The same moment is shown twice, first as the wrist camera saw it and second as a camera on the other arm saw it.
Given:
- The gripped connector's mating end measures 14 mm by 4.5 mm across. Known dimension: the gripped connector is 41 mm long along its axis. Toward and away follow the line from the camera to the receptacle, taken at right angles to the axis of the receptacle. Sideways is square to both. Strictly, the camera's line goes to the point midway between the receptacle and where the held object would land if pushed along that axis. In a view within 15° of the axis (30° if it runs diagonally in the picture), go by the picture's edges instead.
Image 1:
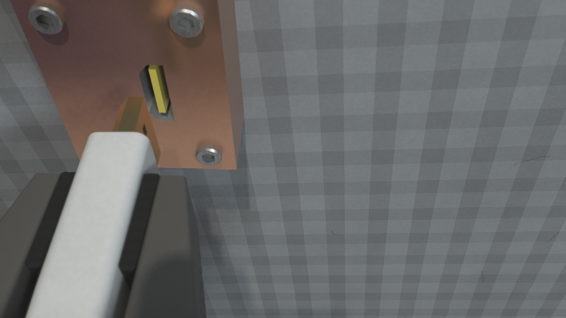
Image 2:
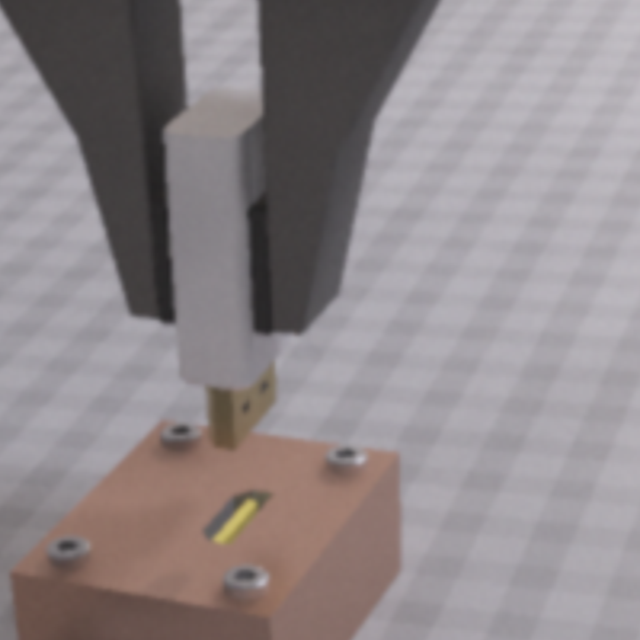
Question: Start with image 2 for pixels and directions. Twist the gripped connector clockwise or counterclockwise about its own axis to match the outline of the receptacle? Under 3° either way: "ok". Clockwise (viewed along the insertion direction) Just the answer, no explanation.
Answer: ok

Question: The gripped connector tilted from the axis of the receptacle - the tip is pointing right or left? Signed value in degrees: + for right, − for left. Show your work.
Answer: Tip at (240, 425)
30 mm back along its center line: (229, 199)
If it were straight, that would be at (227, 197)
The difference has a component of 2.0 px right
At about 8.43 px/mm, that's 2.0 / 8.43 = 0.2 mm
Its rear end leans asin(0.2 / 30) = 0° that way
So: 0

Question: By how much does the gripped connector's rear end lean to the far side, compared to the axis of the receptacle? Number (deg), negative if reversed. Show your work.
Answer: If it were straight, the gripped connector would be seen about 64° from end-on
It's seen about 63° from end-on
Its rear end leans 64 - 63 = 1° to the near side, so its tip points to the far side
So: -1

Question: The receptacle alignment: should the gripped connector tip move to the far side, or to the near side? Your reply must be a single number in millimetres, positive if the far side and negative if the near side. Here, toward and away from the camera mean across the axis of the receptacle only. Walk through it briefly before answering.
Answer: Image 2: tip at (240, 425), receptacle at (235, 515)
Image 1: tip at (140, 125), receptacle at (156, 94)
Let g be the gap along the axis, d the offset away from image 2's camera, and s the offset to the right in image 2
s ≈ 1.3 mm
In image 2 it looks 11.3 mm out along the axis: 0.88 g + 0.47 d = 11.3
In image 1 it looks 5.9 mm out along the axis: 0.7 g - 0.49 d - 0.52 s = 5.9
Solving: g = 11.3 mm, d = 2.8 mm
So: -2.8

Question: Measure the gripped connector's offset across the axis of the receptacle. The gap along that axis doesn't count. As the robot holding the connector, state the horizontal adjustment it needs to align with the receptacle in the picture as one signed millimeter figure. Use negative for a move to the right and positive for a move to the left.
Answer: +1.3 mm

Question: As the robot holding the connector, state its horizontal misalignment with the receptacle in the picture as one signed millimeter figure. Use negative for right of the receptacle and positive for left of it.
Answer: -1.3 mm
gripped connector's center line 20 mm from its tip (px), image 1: (114, 220)
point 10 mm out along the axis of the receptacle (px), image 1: (145, 131)
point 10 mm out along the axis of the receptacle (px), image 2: (231, 445)
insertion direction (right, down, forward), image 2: [0.08, 0.86, 0.50]
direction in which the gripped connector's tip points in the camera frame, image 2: [0.08, 0.85, 0.52]
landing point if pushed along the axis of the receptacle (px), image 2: (244, 504)
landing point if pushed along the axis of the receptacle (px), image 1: (153, 82)
